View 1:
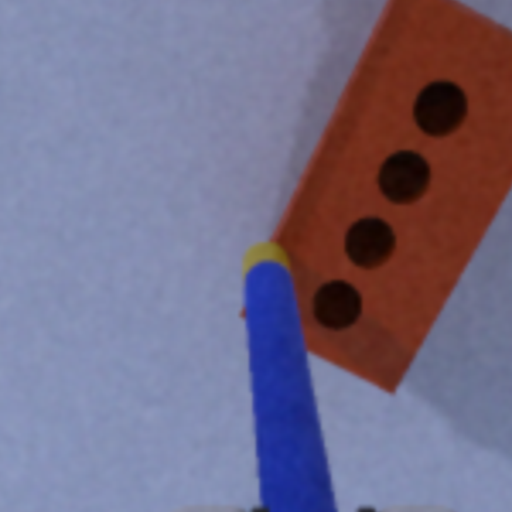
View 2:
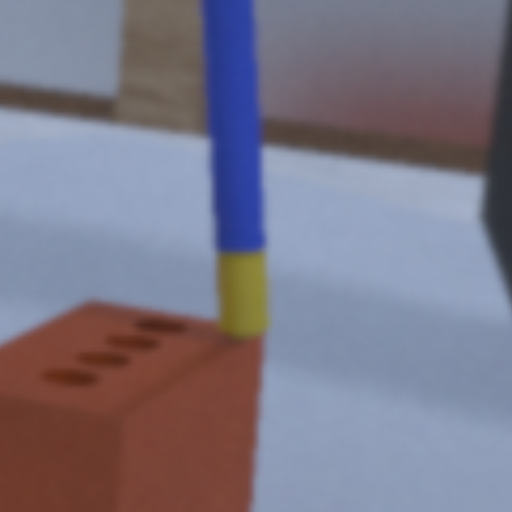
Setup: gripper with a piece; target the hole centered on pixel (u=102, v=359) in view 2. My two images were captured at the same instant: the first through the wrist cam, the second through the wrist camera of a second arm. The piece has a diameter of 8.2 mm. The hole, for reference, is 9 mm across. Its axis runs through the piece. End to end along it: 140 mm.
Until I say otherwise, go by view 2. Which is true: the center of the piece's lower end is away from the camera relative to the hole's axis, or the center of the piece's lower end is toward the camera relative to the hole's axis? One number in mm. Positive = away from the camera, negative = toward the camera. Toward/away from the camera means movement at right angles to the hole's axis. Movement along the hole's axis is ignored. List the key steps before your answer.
Leading end at (244, 332), hole at (102, 359)
Gap along the axis ≈ 1.6 mm
Pushed straight in, it lands at (243, 342)
Its miss has a component of 27.4 px away from the camera
Scale that way ≈ 1.67 px/mm
Offset = 27.4 / 1.67 = 16.4 mm
Answer: +16.4
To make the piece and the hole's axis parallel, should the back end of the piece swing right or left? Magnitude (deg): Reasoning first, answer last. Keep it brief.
Leading end at (244, 332)
50 mm back along its center line: (228, 23)
If it were straight, that would be at (267, 24)
The difference has a component of 38.4 px left
At about 6.45 px/mm, that's 38.4 / 6.45 = 6.0 mm
Its back end leans asin(6.0 / 50) = 7° that way, so its leading end points right
Answer: 7° right
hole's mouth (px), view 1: (404, 177)
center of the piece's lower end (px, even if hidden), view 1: (264, 263)
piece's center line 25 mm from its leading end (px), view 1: (270, 305)
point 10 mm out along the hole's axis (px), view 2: (106, 296)
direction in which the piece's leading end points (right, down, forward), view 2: [0.07, 0.99, 0.15]
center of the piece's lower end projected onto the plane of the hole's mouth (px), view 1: (265, 261)
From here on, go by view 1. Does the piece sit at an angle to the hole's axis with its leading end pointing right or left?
left
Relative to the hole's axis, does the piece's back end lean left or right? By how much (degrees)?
7° right
